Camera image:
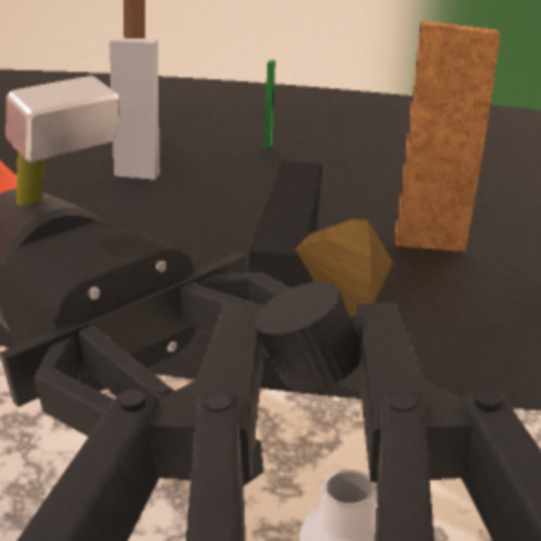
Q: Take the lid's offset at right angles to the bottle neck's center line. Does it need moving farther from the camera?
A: No.
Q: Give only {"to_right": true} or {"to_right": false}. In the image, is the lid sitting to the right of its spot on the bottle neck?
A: {"to_right": false}
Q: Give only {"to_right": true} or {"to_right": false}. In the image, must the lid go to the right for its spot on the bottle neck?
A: {"to_right": true}
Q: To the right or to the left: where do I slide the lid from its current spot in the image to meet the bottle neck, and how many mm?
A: To the right, 7.1 mm
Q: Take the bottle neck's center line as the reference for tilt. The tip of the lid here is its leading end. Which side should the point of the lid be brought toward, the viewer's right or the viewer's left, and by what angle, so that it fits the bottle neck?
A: The viewer's left, 21°
